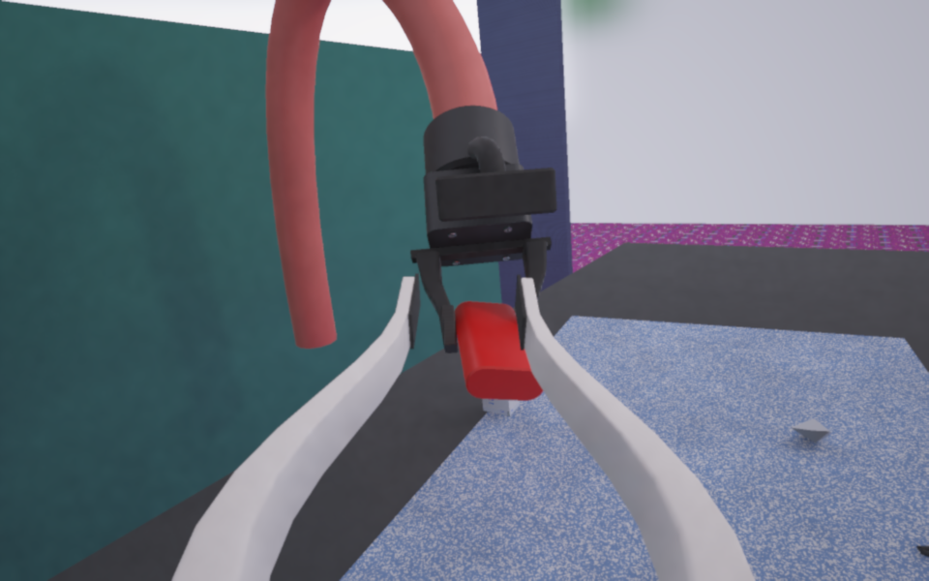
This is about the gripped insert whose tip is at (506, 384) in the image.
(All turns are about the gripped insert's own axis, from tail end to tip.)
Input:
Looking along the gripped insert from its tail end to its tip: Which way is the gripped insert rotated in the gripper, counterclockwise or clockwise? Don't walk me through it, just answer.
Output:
counterclockwise
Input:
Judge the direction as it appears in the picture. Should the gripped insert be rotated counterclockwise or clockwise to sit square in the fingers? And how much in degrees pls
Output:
counterclockwise, 11.8°
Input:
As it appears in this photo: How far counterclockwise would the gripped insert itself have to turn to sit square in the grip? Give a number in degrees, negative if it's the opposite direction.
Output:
11.8
